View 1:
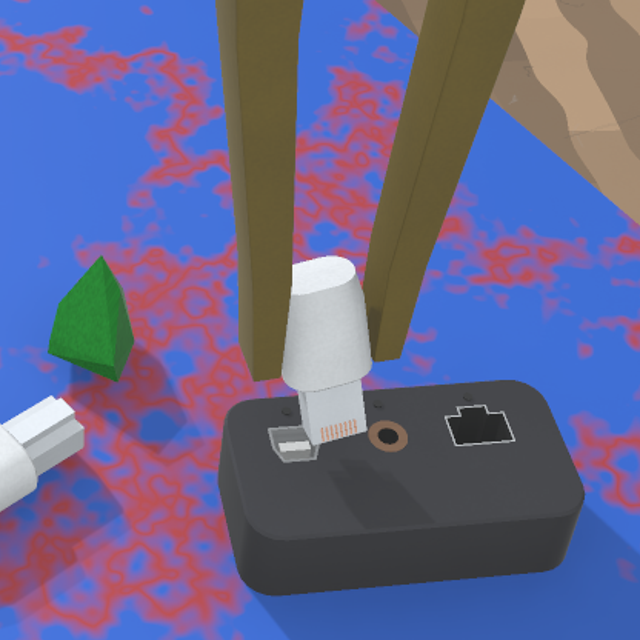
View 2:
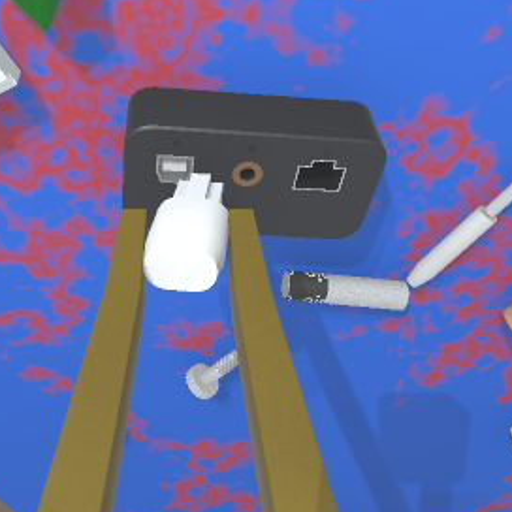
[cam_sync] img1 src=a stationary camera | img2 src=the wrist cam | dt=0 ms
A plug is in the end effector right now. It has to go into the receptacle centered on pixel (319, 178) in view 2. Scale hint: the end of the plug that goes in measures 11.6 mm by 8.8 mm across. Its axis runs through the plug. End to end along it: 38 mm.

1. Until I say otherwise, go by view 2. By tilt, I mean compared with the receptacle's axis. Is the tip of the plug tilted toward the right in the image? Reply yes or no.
yes

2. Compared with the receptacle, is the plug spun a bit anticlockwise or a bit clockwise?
anticlockwise

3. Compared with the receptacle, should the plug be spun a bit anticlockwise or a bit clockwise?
clockwise

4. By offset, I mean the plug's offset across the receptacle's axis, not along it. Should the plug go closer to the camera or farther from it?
Farther

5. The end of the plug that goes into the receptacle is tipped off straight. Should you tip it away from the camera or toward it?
toward

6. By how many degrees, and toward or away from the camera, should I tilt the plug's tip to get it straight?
15 degrees, toward the camera.

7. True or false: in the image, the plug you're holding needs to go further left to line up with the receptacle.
False

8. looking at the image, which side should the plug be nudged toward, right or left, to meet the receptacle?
right
